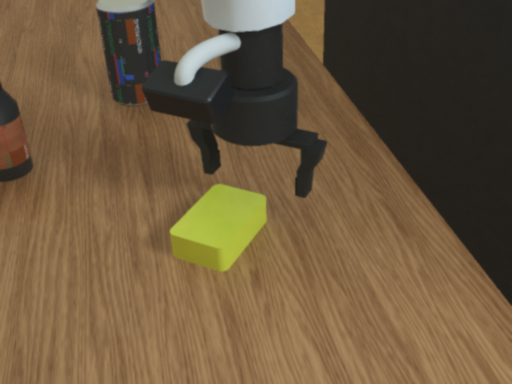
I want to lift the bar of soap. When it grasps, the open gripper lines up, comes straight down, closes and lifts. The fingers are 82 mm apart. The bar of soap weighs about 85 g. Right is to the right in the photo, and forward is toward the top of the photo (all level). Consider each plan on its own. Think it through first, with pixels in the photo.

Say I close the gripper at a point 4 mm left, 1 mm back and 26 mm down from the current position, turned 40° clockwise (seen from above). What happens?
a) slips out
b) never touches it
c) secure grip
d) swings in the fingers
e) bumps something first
Open fingertips: [236, 183] and [272, 229]
Their height above the table: 7 mm
Way in: clear.
The fingers overlap it by 17 mm from their tips.
They meet a corner or a slope.
That's too steep for friction to hold.
Answer: a

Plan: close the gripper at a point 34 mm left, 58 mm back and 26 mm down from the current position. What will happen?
Open fingertips: [176, 232] and [260, 257]
Their height above the table: 7 mm
Way in: clear.
The fingers overlap it by 17 mm from their tips.
Width at the pads: 54 mm
Once gripped, the pads press on it head-on.
Weight: about 85 g
Center of mass: [220, 225], 19 mm horizontally from the middle of where it's gripped
The pads can hold that.
Answer: It's held firmly, and lifts cleanly.

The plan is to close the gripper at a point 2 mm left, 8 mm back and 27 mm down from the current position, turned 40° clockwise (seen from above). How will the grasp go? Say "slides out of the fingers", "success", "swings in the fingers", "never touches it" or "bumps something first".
Open fingertips: [237, 188] and [274, 236]
Their height above the table: 6 mm
Way in: clear.
The fingers overlap it by 18 mm from their tips.
They meet a corner or a slope.
That's too steep for friction to hold.
Answer: slides out of the fingers

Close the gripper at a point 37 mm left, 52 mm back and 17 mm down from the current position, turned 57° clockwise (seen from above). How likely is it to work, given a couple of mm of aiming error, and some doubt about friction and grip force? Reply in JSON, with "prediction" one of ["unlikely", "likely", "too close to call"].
Open fingertips: [210, 204] and [215, 263]
Their height above the table: 16 mm
Way in: a finger hits the bar of soap at [201, 198].
Answer: {"prediction": "unlikely"}

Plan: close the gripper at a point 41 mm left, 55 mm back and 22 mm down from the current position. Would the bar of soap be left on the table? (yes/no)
Open fingertips: [168, 226] and [252, 251]
Their height above the table: 12 mm
Way in: clear.
The fingers overlap it by 13 mm from their tips.
Width at the pads: 52 mm
Once gripped, the pads press on it head-on.
Weight: about 85 g
Center of mass: [220, 225], 20 mm horizontally from the middle of where it's gripped
The pads can hold that.
Answer: no

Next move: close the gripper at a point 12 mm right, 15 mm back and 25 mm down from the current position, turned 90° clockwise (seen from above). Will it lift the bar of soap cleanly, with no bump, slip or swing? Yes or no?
Open fingertips: [249, 237] and [289, 189]
Their height above the table: 9 mm
Way in: a finger hits the bar of soap at [246, 223].
Answer: No
